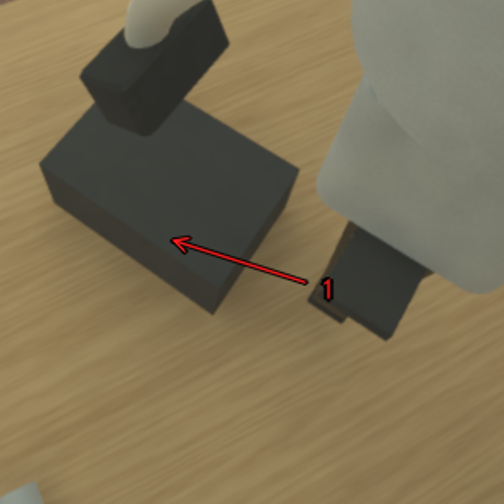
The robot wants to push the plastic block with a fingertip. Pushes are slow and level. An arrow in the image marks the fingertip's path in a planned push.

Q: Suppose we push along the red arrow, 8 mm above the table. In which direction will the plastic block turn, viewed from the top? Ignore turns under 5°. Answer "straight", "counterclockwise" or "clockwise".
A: clockwise
